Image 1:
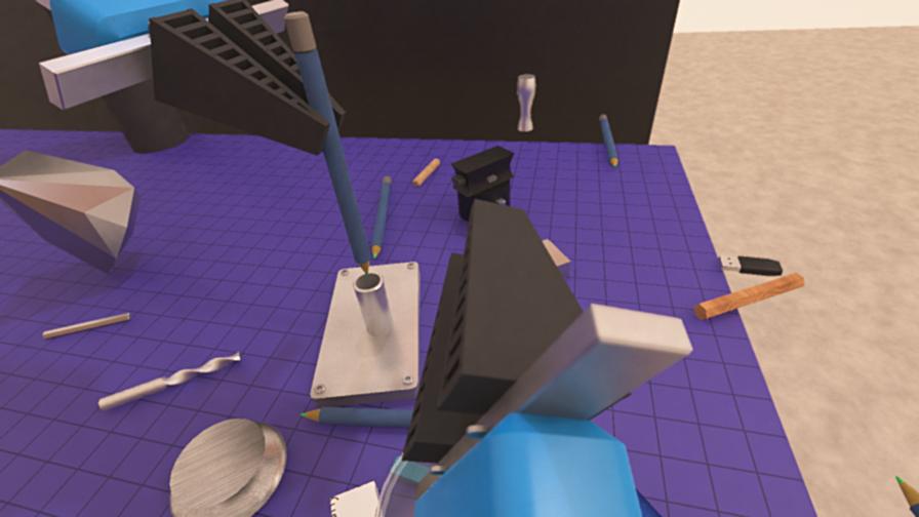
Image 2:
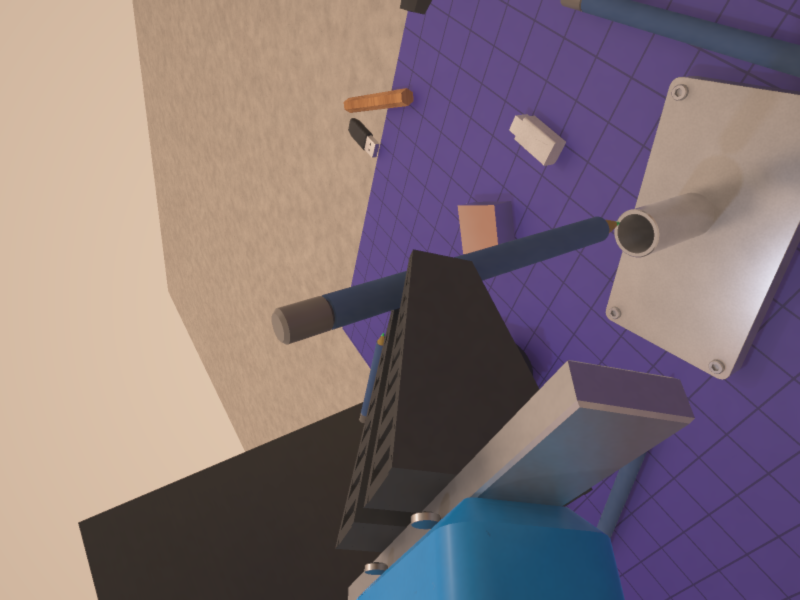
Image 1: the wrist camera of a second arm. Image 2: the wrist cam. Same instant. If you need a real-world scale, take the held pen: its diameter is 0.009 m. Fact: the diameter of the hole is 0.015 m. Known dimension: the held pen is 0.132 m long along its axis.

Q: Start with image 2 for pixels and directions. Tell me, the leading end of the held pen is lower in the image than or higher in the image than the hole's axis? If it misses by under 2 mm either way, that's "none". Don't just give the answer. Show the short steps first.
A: Leading end at (618, 222), hole at (635, 233)
Gap along the axis ≈ 9.5 mm
Pushed straight in, it lands at (634, 218)
Its miss has a component of 15.3 px up in the image
Scale that way ≈ 2.68 px/mm
Offset = 15.3 / 2.68 = 5.7 mm
Final answer: higher
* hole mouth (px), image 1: (367, 281)
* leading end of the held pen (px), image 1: (367, 275)
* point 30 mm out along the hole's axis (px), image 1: (356, 241)
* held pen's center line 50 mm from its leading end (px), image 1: (346, 200)
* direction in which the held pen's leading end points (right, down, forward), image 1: [0.07, 0.78, 0.62]
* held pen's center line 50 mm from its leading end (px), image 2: (522, 252)
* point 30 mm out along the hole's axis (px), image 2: (584, 250)
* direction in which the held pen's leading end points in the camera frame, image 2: [0.81, -0.26, 0.52]
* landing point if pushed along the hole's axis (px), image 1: (370, 287)
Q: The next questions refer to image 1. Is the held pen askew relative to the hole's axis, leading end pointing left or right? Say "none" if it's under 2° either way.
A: none
